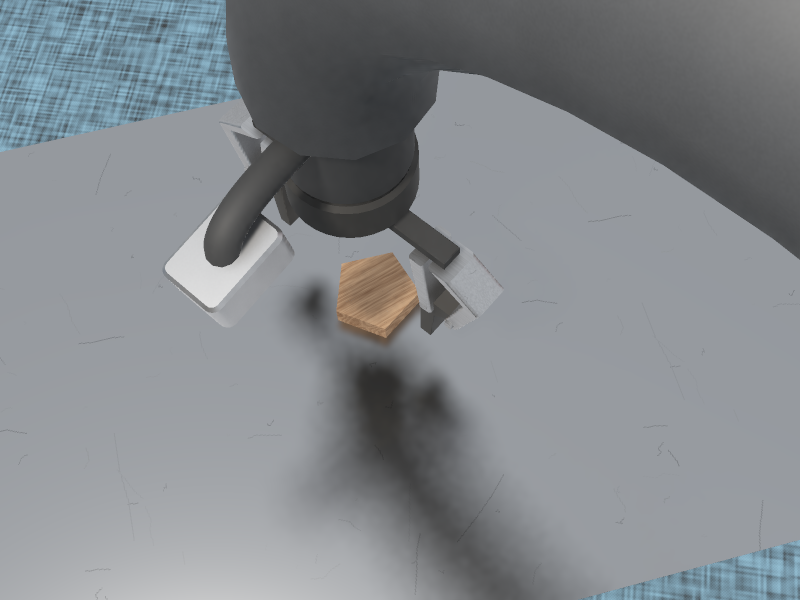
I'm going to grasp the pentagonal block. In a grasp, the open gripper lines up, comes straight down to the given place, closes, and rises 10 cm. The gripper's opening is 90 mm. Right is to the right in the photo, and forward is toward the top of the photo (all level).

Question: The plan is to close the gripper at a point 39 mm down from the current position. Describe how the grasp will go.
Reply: It's held firmly, and lifts cleanly.
